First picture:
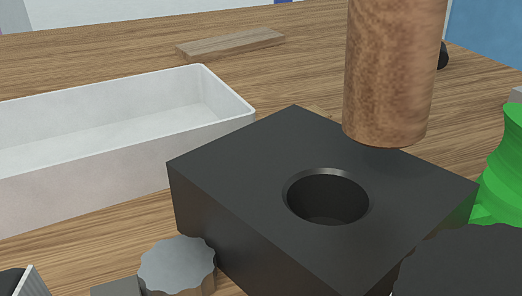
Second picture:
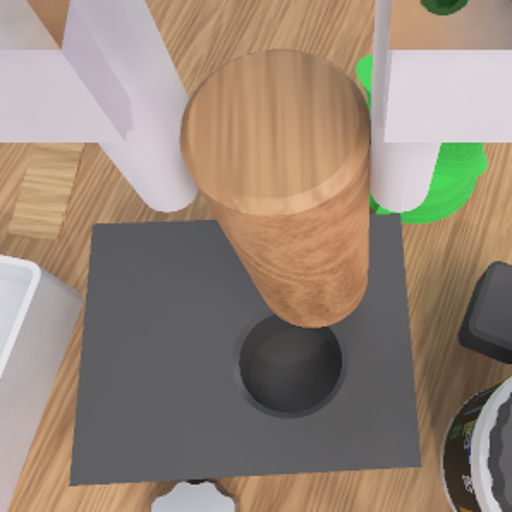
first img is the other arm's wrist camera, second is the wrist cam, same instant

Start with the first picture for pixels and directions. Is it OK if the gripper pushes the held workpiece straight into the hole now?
No. Tilt the held workpiece's top 2° right, pivoting on its leading end. Shift the held workpiece 19 mm left and 11 mm toward the camera. Then guide it straight in.
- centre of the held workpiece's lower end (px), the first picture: (382, 131)
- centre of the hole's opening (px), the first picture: (327, 193)
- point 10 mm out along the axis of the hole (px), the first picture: (329, 174)
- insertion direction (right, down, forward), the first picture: [0.02, 0.85, 0.53]
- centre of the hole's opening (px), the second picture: (290, 359)
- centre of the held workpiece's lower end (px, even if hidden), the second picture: (314, 276)
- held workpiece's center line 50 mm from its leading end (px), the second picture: (293, 199)
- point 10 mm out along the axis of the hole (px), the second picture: (287, 353)
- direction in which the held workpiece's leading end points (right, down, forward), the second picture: [0.02, 0.30, 0.96]
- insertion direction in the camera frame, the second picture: [-0.03, 0.29, 0.96]
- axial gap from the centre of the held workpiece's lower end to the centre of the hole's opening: 25 mm
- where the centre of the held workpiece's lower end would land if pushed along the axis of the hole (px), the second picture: (316, 300)
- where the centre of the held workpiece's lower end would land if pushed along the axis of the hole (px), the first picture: (374, 183)
